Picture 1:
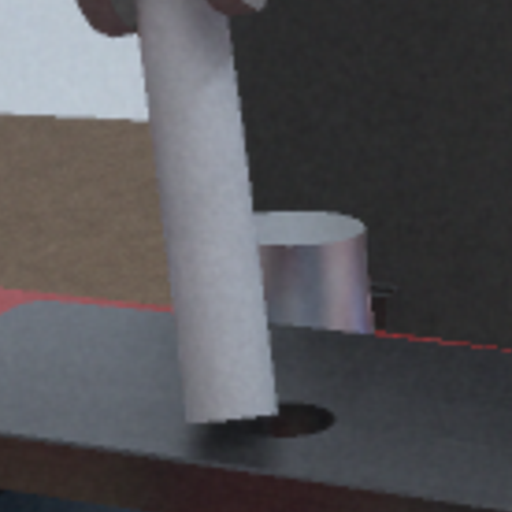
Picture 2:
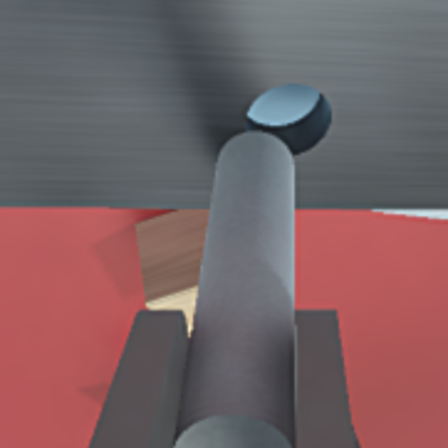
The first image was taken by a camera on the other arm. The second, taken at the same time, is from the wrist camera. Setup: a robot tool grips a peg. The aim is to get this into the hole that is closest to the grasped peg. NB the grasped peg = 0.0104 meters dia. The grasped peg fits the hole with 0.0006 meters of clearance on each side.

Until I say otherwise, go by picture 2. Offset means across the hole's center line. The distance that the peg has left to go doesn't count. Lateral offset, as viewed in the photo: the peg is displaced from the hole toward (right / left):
Left
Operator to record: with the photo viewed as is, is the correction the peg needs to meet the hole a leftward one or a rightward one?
Rightward
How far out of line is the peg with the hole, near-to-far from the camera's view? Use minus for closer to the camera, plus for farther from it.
+4.6 mm
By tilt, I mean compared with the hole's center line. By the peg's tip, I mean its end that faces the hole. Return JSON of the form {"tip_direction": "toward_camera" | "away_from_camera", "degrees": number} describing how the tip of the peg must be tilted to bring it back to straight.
{"tip_direction": "toward_camera", "degrees": 19}
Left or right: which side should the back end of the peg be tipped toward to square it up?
Right
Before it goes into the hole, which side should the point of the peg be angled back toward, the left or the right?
It should be angled back toward the left.
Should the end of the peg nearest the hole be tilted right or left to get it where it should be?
left
